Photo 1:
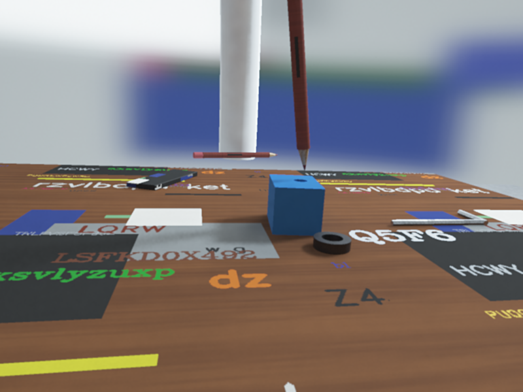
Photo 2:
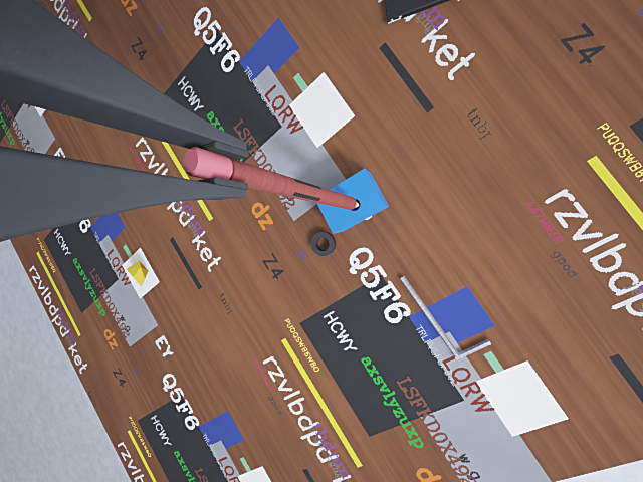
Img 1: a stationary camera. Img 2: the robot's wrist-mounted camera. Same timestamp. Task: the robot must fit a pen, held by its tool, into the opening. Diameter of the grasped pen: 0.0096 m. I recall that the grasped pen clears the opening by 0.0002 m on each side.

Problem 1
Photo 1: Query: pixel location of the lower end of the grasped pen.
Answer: (304, 169)
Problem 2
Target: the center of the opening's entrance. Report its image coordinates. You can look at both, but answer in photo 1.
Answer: (300, 180)
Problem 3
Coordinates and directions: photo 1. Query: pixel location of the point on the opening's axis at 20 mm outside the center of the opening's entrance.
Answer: (302, 152)
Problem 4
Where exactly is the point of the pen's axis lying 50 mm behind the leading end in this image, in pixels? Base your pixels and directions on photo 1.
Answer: (300, 100)
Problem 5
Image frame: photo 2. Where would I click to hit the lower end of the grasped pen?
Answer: (358, 205)
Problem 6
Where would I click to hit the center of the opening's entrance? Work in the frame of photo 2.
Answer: (354, 204)
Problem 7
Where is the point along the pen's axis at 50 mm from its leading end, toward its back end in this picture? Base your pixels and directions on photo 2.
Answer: (327, 197)
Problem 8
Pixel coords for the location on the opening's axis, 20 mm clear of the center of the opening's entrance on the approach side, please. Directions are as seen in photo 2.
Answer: (347, 203)
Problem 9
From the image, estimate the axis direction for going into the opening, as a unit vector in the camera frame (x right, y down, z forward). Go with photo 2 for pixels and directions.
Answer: [0.33, -0.09, 0.94]
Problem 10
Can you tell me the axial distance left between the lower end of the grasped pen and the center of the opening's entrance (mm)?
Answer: 7 mm
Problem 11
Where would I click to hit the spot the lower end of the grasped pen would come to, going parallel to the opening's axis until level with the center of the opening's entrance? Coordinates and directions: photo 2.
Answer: (360, 205)
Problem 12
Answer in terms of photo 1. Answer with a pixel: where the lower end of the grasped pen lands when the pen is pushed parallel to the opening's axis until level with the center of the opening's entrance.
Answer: (303, 179)
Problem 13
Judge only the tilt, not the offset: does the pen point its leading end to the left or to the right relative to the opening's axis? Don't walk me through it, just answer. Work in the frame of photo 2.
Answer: right
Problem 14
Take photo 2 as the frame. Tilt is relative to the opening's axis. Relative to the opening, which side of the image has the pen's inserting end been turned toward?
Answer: Right
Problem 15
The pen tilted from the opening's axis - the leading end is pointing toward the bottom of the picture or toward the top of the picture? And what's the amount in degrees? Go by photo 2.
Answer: down, 4°
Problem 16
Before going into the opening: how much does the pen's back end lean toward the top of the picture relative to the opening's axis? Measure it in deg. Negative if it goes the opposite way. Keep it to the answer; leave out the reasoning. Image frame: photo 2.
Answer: 4
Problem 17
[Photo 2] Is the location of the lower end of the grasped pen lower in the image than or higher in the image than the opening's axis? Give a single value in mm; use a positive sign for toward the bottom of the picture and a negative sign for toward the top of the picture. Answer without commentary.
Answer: 1
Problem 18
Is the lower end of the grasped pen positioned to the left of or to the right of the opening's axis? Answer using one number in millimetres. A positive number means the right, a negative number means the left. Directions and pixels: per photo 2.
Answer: 5
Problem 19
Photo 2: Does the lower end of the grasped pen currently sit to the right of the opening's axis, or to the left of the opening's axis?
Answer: right
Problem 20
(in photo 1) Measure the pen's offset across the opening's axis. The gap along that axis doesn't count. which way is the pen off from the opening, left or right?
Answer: right
